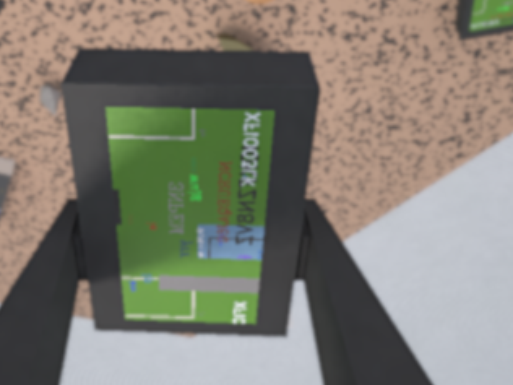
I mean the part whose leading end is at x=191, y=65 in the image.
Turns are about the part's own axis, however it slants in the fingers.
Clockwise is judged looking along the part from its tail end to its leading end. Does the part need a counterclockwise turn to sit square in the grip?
No
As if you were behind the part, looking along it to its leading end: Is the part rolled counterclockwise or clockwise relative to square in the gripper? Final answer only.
Counterclockwise
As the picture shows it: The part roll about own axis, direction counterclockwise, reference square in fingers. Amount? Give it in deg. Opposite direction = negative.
-2.5
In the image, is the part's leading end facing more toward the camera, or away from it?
Toward
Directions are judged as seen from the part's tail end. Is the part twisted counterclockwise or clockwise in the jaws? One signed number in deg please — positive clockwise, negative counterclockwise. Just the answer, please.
-2.5
